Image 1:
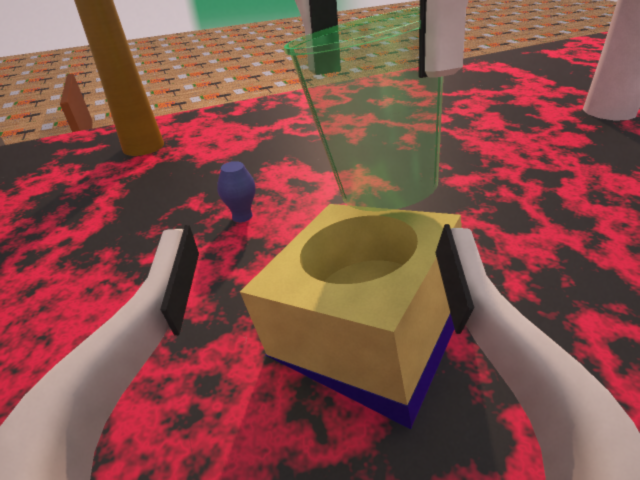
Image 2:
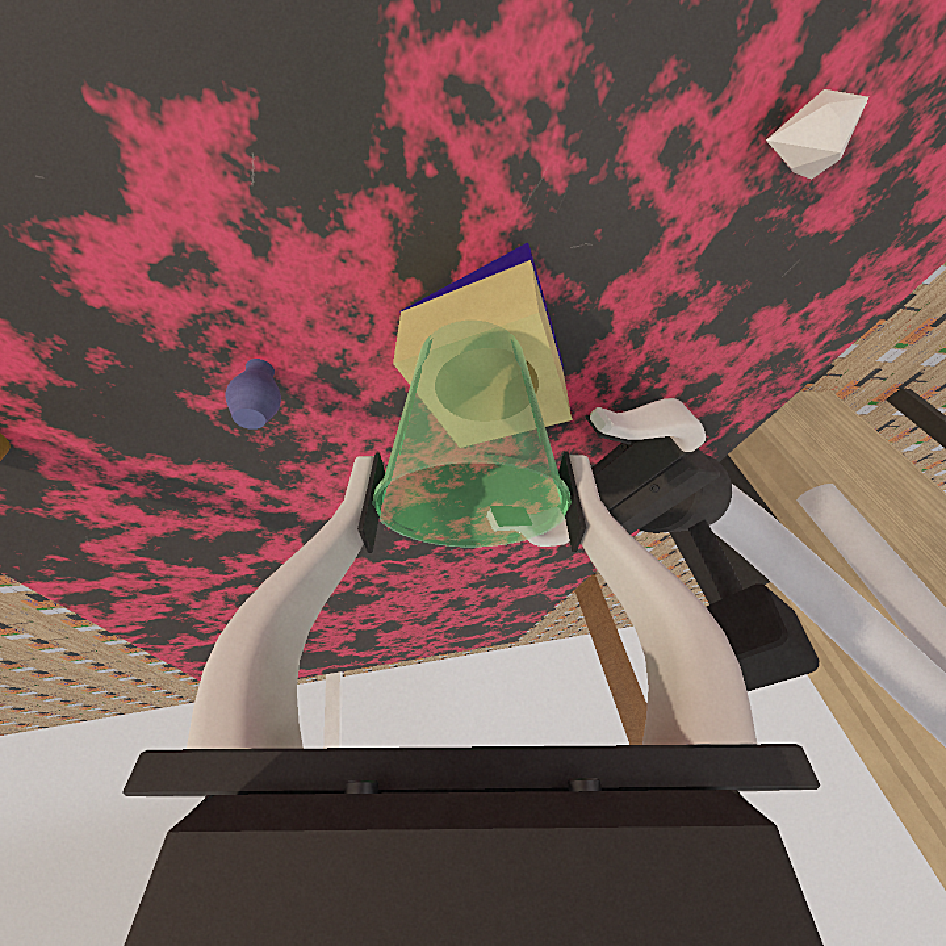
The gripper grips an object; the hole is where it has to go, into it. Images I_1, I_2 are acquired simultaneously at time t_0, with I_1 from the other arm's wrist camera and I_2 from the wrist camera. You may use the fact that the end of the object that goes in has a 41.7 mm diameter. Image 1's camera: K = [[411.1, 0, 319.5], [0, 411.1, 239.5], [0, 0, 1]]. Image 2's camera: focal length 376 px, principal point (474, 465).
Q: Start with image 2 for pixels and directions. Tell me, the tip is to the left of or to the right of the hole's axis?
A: Left

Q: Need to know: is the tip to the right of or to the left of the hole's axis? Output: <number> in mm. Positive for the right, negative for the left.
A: -6

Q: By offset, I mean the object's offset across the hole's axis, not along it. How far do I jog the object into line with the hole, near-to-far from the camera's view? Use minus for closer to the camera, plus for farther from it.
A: +27 mm

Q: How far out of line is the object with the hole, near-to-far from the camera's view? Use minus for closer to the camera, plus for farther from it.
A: -27 mm
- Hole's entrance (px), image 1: (357, 246)
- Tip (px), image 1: (388, 187)
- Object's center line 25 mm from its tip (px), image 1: (380, 132)
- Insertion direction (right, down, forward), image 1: [0.22, 0.83, 0.51]
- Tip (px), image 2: (471, 365)
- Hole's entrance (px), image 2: (486, 389)
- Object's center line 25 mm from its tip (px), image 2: (471, 413)
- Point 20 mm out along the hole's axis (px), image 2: (487, 422)
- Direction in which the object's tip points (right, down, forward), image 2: [-0.01, -0.85, 0.53]
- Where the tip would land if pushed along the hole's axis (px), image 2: (471, 342)
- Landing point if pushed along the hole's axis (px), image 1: (392, 212)
